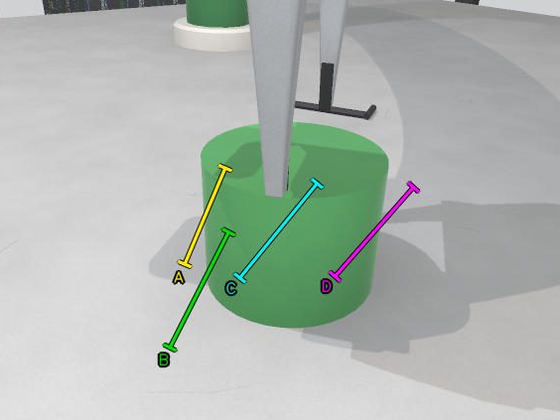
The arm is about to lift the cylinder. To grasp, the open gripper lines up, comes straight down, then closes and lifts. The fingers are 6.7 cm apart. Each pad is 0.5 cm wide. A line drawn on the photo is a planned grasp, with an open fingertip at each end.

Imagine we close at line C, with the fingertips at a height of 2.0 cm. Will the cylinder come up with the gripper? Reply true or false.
true
